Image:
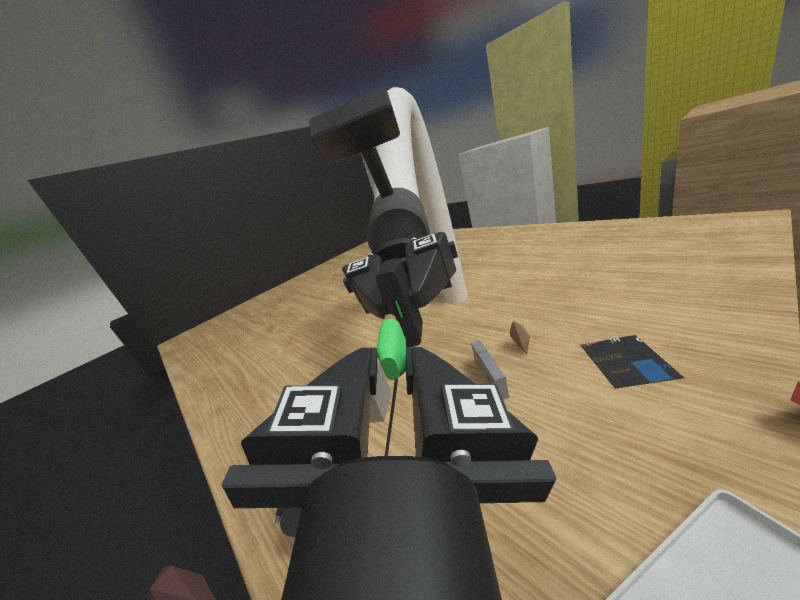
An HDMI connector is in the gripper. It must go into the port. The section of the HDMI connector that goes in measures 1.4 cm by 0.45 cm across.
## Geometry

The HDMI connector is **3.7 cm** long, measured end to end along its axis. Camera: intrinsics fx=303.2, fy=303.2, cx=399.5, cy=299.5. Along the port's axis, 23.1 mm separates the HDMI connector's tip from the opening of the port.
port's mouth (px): [398, 309]
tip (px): [393, 325]
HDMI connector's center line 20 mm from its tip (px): [392, 346]
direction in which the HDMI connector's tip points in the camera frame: [0.02, -0.40, 0.92]
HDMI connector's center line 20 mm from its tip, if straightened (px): [388, 345]
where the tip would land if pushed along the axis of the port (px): [398, 306]
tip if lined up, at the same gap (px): [394, 328]
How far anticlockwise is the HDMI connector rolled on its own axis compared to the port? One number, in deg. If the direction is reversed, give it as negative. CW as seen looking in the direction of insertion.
0
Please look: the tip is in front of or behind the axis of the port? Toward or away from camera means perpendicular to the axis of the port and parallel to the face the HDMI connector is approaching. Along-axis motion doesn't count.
in front
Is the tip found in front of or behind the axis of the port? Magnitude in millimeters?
2 mm in front
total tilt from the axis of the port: 5 deg
